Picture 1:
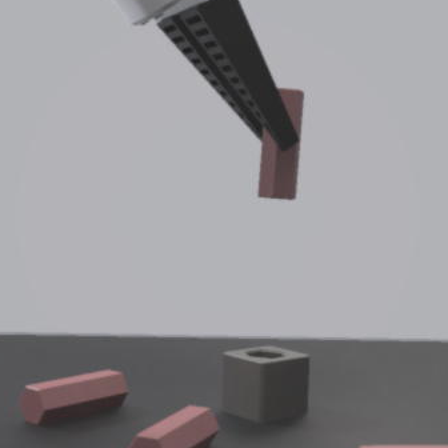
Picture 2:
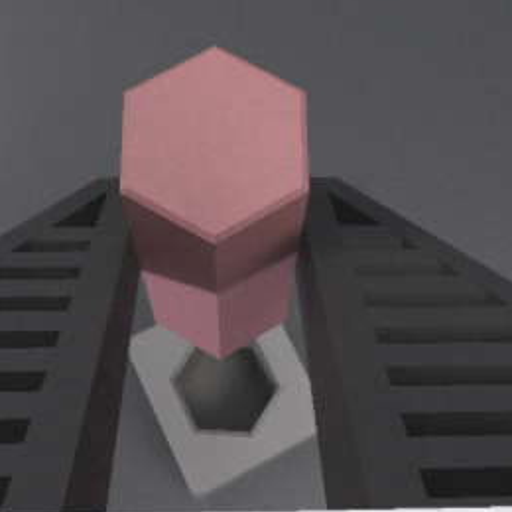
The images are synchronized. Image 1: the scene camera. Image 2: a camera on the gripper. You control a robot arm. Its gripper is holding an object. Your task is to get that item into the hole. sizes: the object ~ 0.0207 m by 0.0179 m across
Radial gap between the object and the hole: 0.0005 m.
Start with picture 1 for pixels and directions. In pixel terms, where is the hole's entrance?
(266, 353)
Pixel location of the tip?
(276, 198)
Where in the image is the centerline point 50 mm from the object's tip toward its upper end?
(284, 101)
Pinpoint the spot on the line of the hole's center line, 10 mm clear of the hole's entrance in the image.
(267, 334)
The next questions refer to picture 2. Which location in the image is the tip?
(220, 286)
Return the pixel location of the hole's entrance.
(227, 382)
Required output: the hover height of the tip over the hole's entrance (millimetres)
81 mm
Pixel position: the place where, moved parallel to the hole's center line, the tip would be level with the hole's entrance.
(219, 366)
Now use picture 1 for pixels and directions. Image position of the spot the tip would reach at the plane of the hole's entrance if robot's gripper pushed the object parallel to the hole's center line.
(271, 353)
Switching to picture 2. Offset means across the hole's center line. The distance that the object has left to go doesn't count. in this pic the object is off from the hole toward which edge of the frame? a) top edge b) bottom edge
a
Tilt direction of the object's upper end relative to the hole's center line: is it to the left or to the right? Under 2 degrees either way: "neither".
neither
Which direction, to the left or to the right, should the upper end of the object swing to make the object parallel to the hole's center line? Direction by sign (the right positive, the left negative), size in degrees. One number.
+1
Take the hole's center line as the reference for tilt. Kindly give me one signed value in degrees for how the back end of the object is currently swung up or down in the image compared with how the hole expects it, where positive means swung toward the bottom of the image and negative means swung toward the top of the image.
-3°
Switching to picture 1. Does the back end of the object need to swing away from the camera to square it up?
No
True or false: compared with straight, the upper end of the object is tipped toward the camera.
False
